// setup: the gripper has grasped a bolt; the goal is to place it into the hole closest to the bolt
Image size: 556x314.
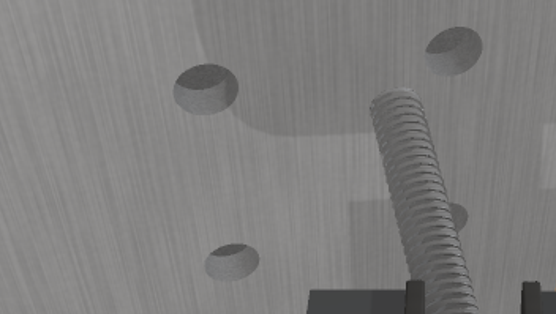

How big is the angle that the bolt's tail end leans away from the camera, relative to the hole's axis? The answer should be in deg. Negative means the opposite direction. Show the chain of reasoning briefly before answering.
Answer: If it were straight, the bolt would be seen about 42° from end-on
It's seen about 52° from end-on
Its tail end leans 52 - 42 = 10° away from the camera, so its tip points toward the camera
Answer: 10
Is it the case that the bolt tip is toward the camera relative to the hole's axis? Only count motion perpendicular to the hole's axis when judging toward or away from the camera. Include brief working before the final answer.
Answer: Tip at [394, 103], hole at [453, 52]
Gap along the axis ≈ 7.5 mm
Pushed straight in, it lands at [377, 63]
Its miss has a component of 22.6 px toward the camera
Scale that way ≈ 6.55 px/mm
Offset = 22.6 / 6.55 = 3.5 mm
Answer: yes
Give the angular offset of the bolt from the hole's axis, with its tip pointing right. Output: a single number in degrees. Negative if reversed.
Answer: 7
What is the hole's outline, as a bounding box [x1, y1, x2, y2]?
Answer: [424, 26, 482, 76]
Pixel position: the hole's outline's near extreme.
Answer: [444, 30]
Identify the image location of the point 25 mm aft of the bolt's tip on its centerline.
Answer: [445, 297]
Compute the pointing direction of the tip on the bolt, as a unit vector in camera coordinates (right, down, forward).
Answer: [-0.23, -0.83, 0.51]
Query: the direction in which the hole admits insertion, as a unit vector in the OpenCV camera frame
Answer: [-0.30, -0.70, 0.65]
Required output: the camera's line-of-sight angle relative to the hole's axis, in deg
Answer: 41°
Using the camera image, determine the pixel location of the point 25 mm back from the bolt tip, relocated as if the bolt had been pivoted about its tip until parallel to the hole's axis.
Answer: [464, 265]
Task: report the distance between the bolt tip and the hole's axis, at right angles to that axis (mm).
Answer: 9.3 mm
